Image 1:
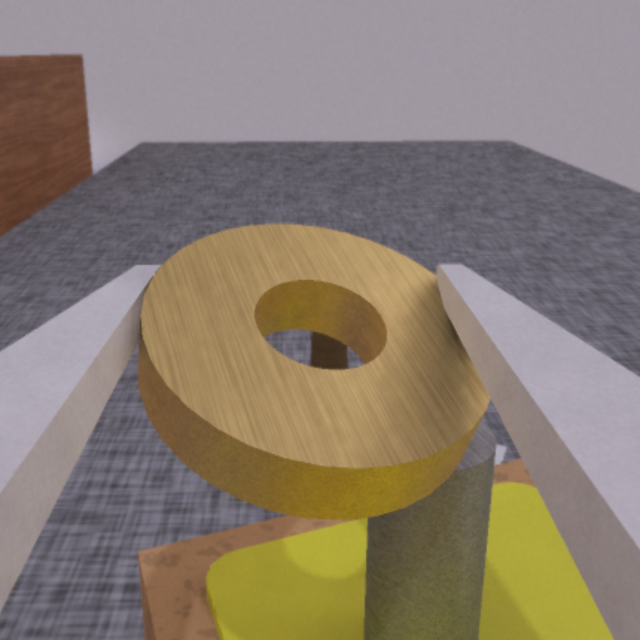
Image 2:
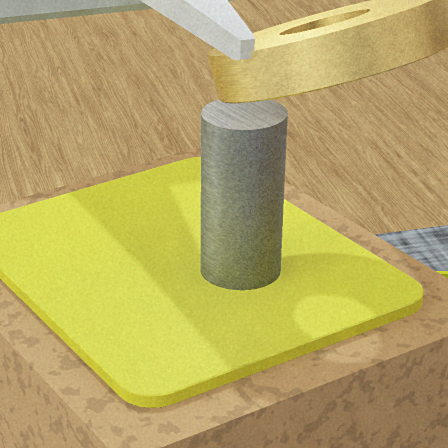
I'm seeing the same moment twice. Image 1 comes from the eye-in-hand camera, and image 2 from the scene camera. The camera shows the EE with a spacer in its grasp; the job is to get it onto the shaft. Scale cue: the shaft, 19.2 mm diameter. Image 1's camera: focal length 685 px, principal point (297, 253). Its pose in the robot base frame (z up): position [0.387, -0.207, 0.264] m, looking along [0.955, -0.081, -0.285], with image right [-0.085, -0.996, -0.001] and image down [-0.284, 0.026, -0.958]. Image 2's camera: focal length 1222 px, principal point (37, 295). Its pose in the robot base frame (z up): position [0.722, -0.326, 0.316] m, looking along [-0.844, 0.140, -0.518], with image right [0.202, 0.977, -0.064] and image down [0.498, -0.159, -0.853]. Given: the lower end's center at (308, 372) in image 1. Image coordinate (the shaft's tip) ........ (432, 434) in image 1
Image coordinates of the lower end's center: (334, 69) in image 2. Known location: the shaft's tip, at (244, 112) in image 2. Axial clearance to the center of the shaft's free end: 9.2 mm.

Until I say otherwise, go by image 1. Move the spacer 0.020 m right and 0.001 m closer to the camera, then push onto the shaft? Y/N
No. Tilt the spacer's back end 12 degrees left and 17 degrees farther from the camera, pivoting on its lower end. Then make that move, and slide it straight on.
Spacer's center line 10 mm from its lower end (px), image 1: (320, 324)
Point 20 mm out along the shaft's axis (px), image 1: (439, 314)
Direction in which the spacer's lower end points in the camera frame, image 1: [-0.18, 0.81, 0.56]
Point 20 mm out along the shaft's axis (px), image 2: (246, 26)
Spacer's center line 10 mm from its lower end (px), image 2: (324, 24)
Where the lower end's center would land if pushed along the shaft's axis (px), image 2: (332, 108)
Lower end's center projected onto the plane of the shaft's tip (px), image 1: (307, 424)
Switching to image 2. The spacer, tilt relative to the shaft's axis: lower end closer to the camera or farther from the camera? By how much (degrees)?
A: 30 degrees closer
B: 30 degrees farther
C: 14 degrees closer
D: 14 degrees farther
C
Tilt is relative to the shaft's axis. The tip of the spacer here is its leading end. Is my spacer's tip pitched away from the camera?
No.
